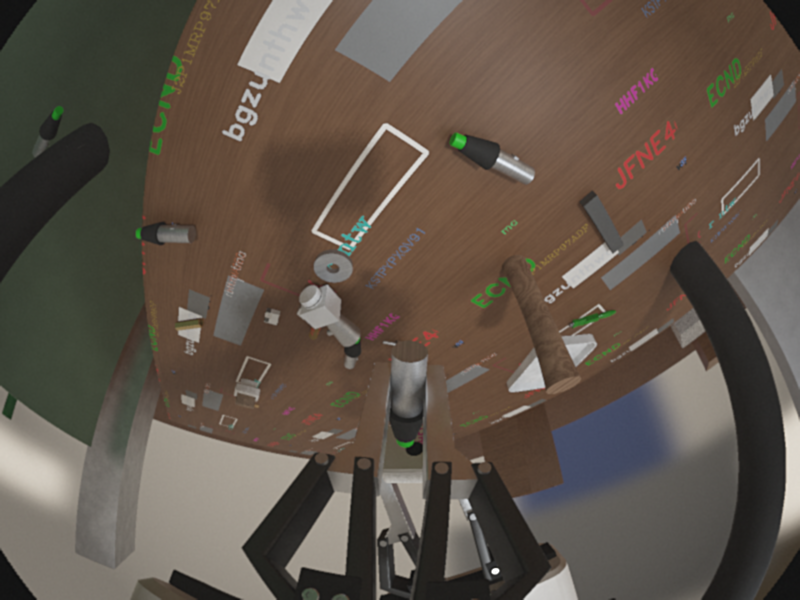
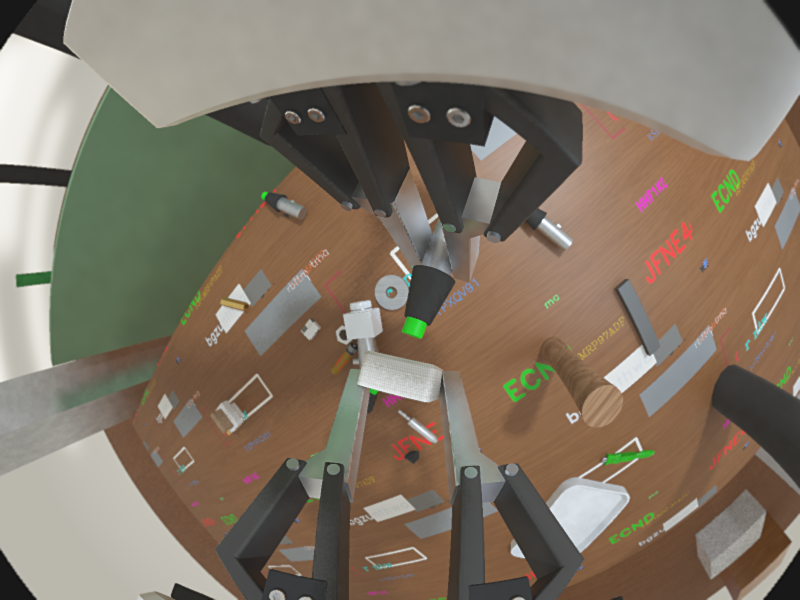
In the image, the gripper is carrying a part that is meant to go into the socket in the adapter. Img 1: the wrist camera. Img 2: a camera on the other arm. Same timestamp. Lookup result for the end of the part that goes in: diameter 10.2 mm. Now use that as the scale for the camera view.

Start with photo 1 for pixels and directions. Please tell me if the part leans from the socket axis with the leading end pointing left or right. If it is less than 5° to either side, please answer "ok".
Left
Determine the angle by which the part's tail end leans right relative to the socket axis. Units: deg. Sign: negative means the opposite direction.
8
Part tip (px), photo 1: [405, 440]
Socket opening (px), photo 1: [414, 448]
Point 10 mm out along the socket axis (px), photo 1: [413, 439]
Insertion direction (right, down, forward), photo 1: [0.12, 0.89, 0.45]
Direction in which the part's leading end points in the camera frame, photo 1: [-0.02, 0.89, 0.46]
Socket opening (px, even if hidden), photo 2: [416, 362]
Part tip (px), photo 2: [411, 335]
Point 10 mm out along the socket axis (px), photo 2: [420, 342]
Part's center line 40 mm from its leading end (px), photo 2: [439, 261]
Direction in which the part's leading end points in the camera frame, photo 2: [-0.36, 0.92, -0.18]
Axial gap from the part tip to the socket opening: 12.2 mm
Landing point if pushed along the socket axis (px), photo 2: [405, 360]
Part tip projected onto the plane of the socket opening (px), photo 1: [407, 451]
